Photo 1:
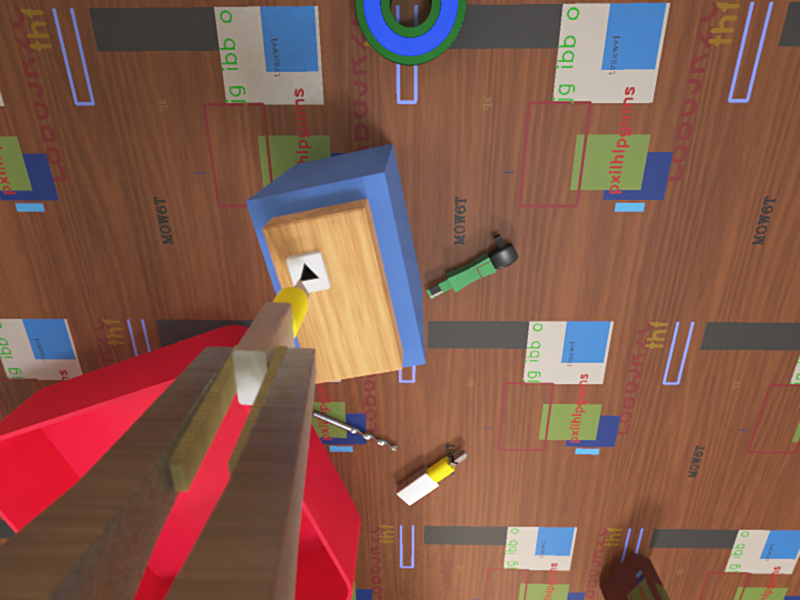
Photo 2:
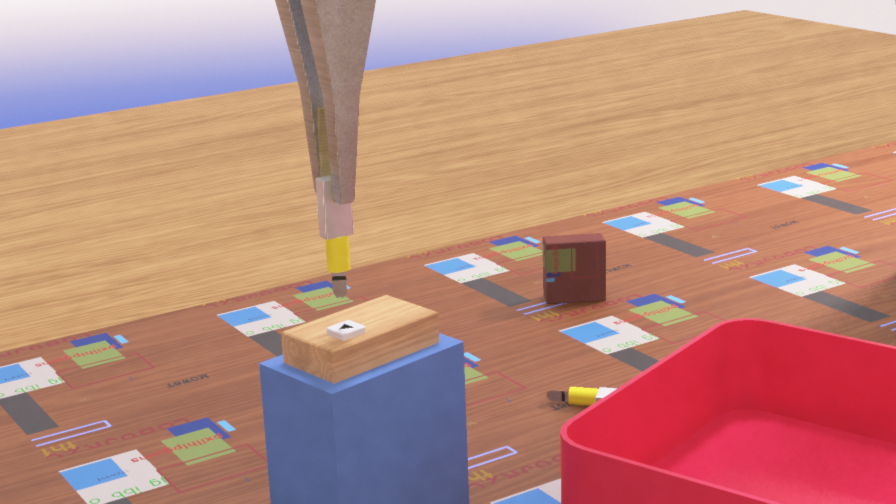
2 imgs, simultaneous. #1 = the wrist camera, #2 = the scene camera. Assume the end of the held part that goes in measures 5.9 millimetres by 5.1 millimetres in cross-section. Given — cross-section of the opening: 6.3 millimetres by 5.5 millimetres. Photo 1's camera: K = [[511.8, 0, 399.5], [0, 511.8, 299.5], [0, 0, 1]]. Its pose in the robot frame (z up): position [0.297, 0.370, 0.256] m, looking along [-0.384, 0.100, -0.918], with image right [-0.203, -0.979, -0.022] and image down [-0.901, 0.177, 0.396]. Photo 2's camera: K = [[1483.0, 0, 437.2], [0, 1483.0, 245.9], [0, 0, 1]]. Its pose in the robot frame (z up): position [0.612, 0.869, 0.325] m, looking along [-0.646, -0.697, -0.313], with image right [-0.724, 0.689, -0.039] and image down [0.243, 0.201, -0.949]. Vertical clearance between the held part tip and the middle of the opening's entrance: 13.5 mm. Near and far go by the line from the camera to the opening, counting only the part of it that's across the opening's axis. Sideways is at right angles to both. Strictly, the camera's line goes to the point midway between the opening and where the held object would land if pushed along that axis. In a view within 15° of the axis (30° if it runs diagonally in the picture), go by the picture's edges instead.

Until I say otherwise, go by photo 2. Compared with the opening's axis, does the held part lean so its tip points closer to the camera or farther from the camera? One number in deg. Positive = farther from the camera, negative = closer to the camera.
0

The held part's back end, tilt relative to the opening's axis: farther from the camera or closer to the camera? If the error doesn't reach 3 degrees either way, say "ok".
ok

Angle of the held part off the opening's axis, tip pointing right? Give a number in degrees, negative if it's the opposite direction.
0

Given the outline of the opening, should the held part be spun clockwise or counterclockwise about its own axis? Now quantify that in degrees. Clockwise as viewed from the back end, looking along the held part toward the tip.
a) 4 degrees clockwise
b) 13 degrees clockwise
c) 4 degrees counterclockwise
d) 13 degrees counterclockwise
d
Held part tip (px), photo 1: (301, 286)
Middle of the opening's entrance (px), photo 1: (307, 274)
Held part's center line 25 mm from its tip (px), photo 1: (281, 322)
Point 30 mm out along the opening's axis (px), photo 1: (287, 312)
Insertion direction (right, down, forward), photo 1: [0.02, -0.40, 0.92]
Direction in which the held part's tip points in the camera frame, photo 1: [0.02, -0.40, 0.92]
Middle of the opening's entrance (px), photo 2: (345, 326)
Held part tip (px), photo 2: (340, 296)
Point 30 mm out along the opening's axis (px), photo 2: (341, 259)
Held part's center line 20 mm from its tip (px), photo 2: (337, 251)
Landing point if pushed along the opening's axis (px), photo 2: (342, 327)
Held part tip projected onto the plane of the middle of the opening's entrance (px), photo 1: (309, 270)
